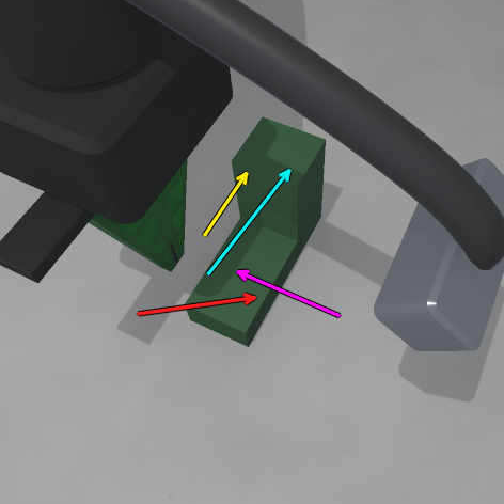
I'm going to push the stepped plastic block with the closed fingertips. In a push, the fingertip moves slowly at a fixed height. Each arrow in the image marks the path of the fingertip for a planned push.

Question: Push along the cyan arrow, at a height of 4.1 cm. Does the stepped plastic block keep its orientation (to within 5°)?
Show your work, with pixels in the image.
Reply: The push goes from (208, 273) to (288, 170).
In the image, it goes mostly up.
The center of mass is at (268, 222). Projected to the push's height, it's at (266, 200).
The push's line passes through the center of mass.
Pushing up, through the center of mass, slides it with almost no turn.
Answer: Yes.
